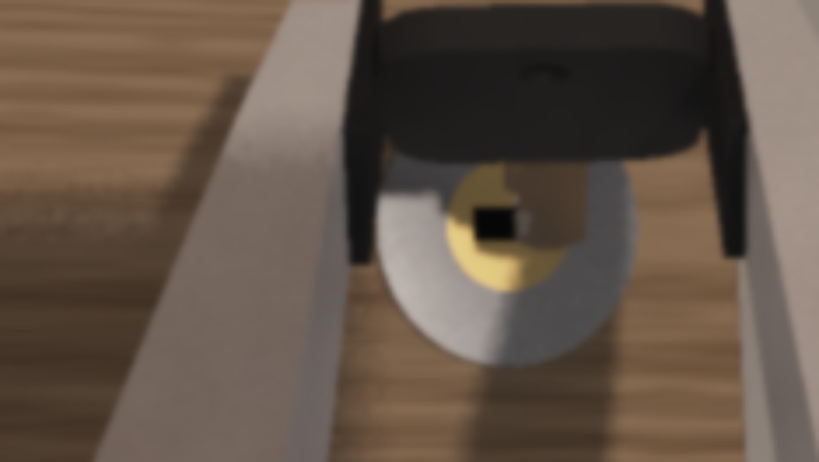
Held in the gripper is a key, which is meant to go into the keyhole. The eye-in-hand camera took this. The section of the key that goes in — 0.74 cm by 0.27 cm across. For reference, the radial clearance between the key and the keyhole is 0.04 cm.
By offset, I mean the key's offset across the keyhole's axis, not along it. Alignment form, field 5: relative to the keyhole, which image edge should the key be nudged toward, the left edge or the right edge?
Right edge

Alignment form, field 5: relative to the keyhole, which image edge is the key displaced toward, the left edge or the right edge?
Left edge

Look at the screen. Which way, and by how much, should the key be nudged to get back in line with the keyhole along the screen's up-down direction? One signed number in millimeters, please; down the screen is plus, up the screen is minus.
-2.8 mm

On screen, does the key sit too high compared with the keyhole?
No

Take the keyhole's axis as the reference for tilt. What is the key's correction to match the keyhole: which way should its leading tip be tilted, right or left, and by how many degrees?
Left, 14 degrees

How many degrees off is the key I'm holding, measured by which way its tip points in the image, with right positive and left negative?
14°

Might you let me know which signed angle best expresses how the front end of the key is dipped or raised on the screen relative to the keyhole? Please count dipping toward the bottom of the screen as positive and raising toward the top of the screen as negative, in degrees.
+12°

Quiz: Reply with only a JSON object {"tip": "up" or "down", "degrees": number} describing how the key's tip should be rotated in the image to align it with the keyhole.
{"tip": "up", "degrees": 12}

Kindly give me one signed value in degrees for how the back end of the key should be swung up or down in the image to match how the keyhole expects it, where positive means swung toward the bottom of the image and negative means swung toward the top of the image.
+12°
